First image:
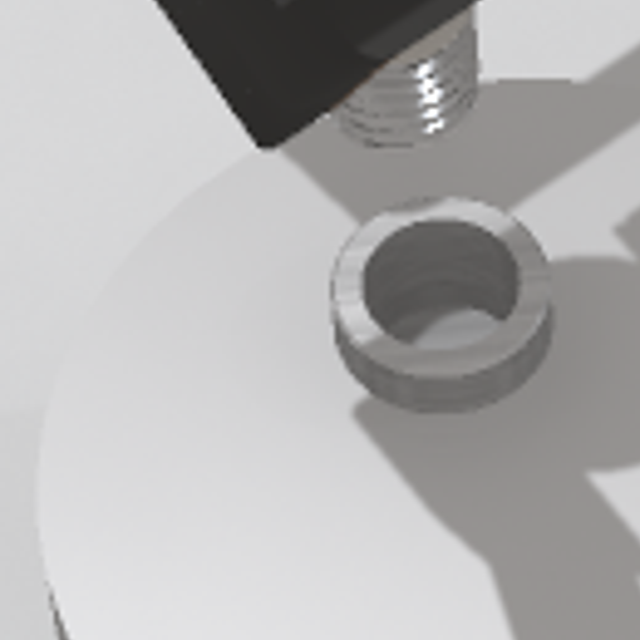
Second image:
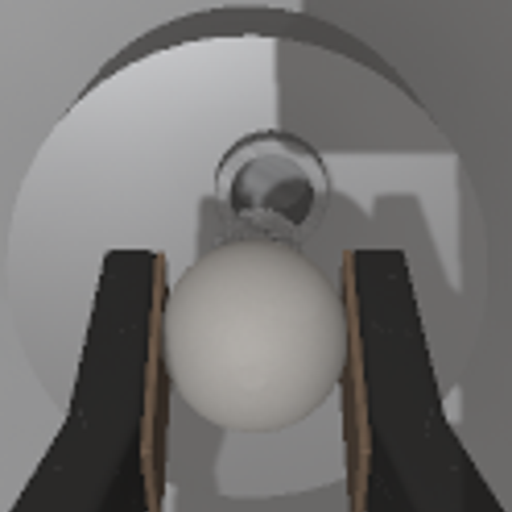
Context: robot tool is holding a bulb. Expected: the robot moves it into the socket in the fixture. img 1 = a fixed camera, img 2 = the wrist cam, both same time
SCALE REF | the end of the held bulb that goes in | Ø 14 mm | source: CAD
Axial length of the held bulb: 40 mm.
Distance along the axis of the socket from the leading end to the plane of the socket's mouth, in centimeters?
3.07 cm
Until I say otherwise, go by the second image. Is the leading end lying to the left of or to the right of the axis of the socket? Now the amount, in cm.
0.24 cm left
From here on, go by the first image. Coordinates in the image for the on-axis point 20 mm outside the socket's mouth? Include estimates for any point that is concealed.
x=430, y=153
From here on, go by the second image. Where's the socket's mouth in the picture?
x=271, y=195
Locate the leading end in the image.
x=258, y=253
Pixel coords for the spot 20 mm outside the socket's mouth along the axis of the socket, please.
x=273, y=232
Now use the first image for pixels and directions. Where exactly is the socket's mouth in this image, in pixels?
x=440, y=283
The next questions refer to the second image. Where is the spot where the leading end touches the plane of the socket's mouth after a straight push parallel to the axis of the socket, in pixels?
x=257, y=193
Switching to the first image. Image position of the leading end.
x=401, y=92
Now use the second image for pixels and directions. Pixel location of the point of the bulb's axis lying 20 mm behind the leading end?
x=255, y=306
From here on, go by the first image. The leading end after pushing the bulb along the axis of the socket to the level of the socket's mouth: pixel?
x=417, y=295
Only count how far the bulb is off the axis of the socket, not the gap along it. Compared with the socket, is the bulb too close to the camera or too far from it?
Too close
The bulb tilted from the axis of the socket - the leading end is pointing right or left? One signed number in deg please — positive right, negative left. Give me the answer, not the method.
1
